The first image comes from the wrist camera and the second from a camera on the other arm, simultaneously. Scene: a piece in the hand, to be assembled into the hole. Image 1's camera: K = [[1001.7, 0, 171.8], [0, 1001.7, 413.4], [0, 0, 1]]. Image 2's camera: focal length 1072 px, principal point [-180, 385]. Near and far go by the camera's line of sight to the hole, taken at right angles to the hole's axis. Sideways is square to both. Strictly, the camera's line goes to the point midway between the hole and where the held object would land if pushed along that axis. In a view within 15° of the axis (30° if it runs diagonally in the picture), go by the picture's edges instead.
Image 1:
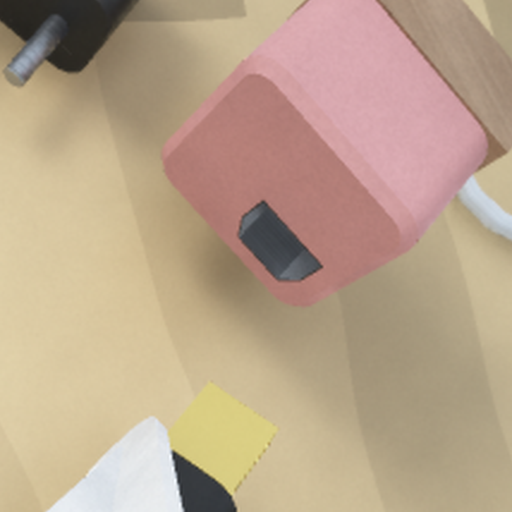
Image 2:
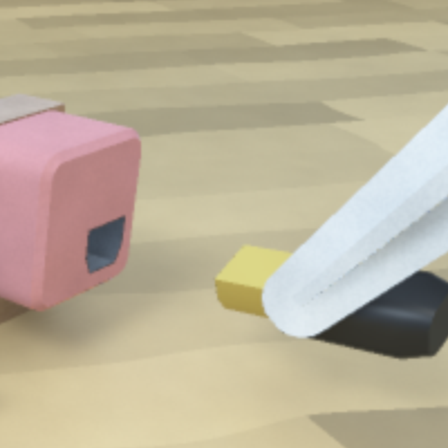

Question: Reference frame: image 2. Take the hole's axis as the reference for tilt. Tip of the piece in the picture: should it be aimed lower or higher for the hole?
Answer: higher
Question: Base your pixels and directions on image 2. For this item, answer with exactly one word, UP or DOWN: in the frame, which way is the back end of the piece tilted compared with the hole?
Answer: UP
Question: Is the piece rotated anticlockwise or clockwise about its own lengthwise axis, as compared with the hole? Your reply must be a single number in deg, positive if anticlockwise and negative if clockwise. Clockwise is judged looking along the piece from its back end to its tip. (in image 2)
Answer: +21
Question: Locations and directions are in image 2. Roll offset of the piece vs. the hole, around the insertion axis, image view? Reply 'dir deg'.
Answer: ccw 21
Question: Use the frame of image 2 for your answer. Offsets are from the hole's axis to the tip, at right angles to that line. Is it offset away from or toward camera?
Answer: Away
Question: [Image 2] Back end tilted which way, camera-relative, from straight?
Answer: Toward the camera.
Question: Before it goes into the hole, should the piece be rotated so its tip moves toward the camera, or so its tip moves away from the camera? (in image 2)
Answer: It should be rotated so its tip moves toward the camera.
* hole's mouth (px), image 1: [275, 246]
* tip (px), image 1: [236, 420]
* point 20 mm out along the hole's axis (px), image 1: [209, 317]
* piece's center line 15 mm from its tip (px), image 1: [189, 480]
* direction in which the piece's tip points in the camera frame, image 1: [0.54, -0.65, 0.54]
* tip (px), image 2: [231, 279]
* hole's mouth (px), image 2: [104, 245]
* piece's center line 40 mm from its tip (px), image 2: [400, 312]
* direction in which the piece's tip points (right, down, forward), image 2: [-0.66, -0.26, 0.71]
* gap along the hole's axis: 26.6 mm
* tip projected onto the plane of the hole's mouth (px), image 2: [139, 250]
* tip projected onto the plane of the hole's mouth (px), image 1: [317, 323]
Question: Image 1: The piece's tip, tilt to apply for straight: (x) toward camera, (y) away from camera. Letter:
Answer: x
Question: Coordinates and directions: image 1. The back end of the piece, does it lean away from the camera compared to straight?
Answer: No
